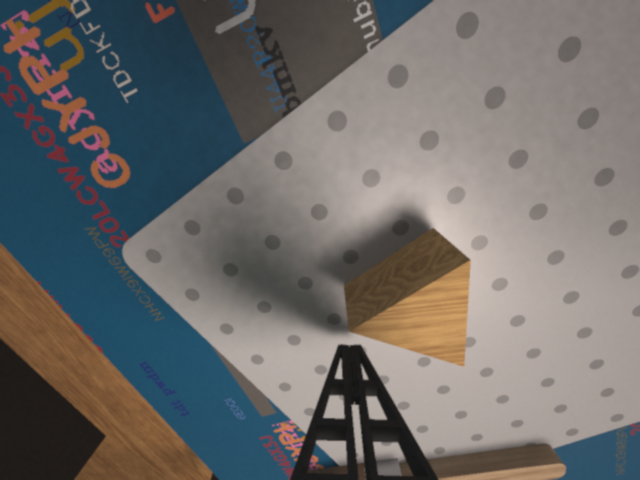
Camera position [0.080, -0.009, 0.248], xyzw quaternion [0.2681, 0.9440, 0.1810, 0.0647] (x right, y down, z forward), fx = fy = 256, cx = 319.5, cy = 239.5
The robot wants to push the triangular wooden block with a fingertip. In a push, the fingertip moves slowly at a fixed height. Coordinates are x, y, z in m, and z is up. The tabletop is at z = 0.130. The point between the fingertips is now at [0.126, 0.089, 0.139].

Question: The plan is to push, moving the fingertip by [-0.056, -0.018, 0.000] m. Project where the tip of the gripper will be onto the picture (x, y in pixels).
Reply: [432, 277]

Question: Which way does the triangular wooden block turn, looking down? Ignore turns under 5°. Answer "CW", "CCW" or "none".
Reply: CCW
